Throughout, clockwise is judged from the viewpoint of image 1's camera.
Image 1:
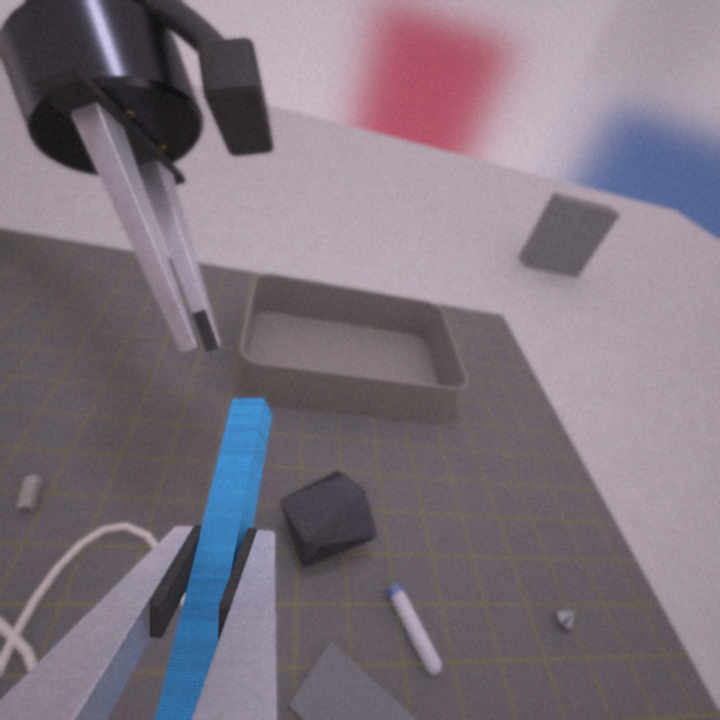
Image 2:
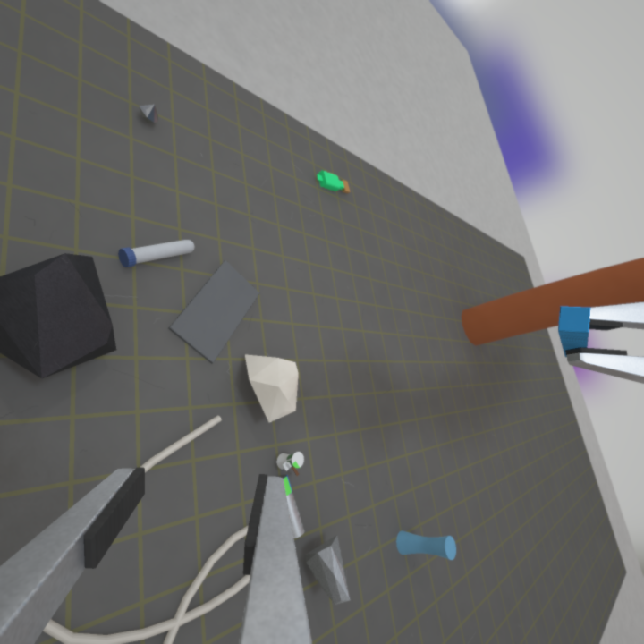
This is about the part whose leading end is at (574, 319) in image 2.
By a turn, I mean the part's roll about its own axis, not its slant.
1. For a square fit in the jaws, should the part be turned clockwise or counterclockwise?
clockwise
